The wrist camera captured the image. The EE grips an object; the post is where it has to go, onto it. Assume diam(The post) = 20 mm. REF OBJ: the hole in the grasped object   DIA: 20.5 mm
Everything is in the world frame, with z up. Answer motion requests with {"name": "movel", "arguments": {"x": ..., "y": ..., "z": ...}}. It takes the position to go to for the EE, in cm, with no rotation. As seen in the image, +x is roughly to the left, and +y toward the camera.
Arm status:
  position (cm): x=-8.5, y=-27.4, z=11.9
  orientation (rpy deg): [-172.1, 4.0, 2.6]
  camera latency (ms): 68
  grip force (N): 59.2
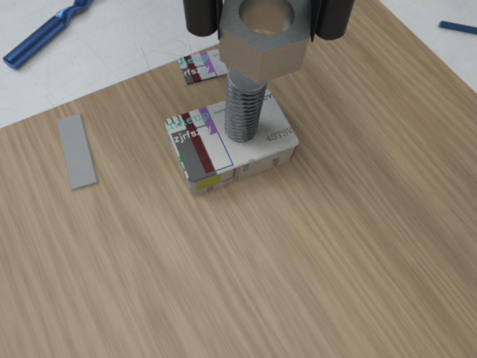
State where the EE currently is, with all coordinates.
x=-8.5, y=-27.4, z=11.9
